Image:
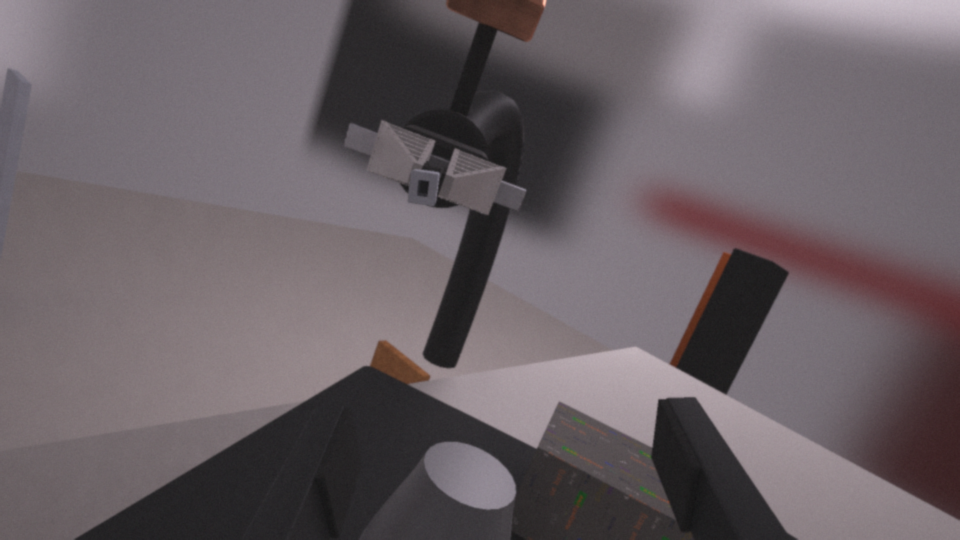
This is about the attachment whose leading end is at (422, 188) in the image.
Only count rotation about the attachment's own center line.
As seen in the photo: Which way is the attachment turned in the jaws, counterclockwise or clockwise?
counterclockwise
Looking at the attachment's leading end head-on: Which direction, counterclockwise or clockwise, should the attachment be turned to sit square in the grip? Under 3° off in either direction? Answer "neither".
clockwise
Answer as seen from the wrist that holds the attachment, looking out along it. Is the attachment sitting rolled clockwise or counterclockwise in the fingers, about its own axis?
clockwise
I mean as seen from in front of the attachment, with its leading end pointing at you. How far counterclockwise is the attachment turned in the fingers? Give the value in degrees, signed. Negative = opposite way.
+12
